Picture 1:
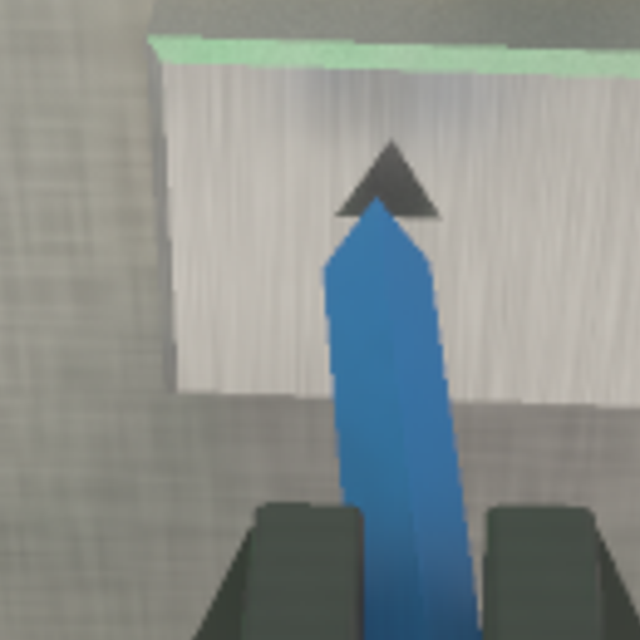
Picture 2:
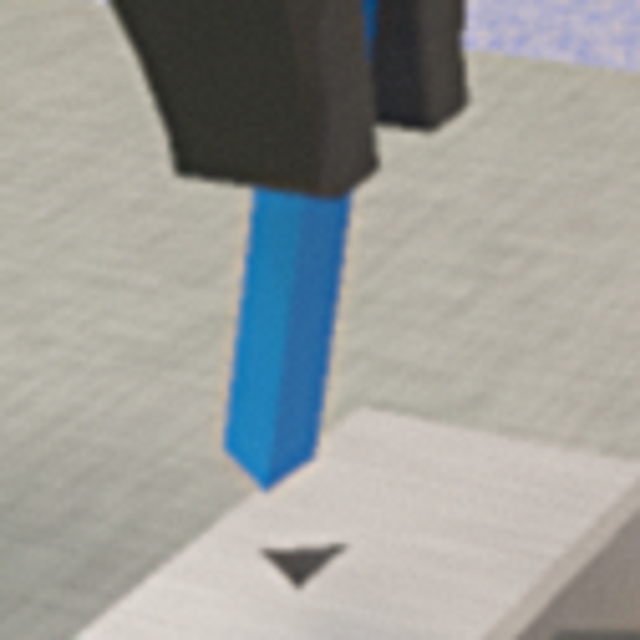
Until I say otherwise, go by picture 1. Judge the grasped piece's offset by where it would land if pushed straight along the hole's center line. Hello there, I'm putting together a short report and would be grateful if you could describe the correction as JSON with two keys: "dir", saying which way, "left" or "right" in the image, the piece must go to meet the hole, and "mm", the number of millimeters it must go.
{"dir": "right", "mm": 1.0}
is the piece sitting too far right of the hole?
no
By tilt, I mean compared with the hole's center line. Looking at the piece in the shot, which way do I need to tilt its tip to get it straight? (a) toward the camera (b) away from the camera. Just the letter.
b
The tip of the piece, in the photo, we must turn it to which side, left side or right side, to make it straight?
right
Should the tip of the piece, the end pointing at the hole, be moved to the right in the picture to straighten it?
Yes
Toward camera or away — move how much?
1.8 mm away from the camera.
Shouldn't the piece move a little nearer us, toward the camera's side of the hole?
No
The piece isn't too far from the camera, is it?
No, it isn't.
